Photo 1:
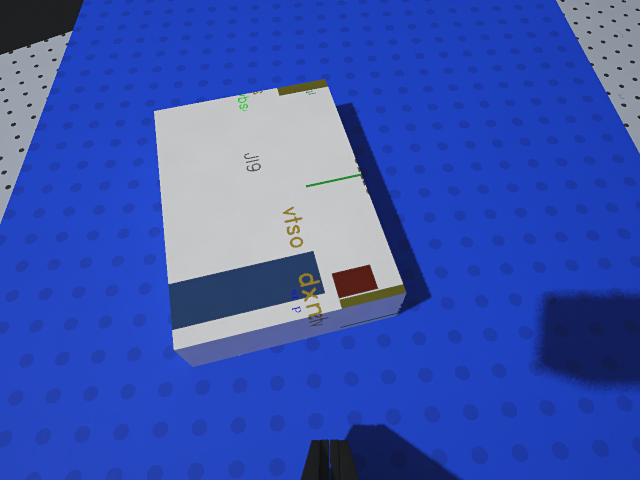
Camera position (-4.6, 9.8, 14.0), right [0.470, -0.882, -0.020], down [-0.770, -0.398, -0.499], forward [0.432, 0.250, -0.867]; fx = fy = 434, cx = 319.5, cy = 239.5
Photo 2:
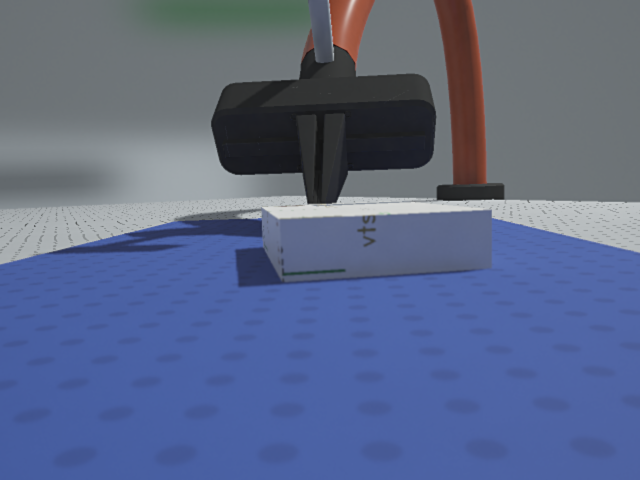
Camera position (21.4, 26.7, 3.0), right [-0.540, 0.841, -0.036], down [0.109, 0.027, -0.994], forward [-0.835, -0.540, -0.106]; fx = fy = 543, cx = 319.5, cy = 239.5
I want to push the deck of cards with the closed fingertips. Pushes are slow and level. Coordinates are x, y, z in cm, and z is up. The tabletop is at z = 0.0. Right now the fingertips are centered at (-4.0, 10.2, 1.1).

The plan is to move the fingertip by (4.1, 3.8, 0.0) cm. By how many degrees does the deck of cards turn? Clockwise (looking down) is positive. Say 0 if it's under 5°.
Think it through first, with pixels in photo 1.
The push goes from (329, 460) to (284, 276).
In photo 1, it goes mostly up.
The center of mass is at (266, 205).
The push's line passes through the center of mass.
Pushing up, through the center of mass, slides it with almost no turn.
Answer: 0
